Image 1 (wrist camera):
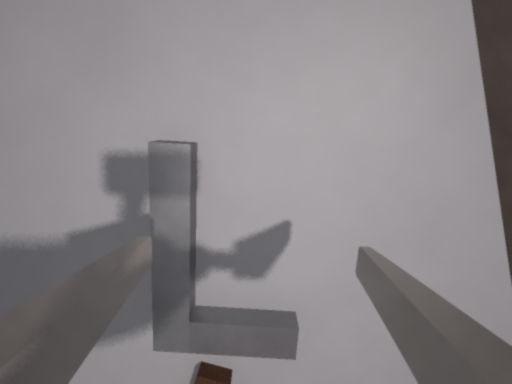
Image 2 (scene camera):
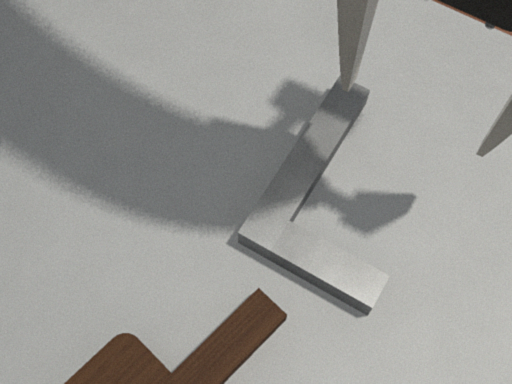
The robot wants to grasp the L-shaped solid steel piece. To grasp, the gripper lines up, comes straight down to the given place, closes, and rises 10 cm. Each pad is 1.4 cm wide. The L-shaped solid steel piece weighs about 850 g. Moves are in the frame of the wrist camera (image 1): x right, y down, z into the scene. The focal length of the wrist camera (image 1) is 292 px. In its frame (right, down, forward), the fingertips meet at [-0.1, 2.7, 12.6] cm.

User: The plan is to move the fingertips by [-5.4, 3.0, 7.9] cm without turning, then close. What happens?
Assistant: It's held firmly, and lifts cleanly.

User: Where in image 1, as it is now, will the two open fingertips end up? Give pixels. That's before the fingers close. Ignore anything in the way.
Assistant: [115, 270] and [241, 276]
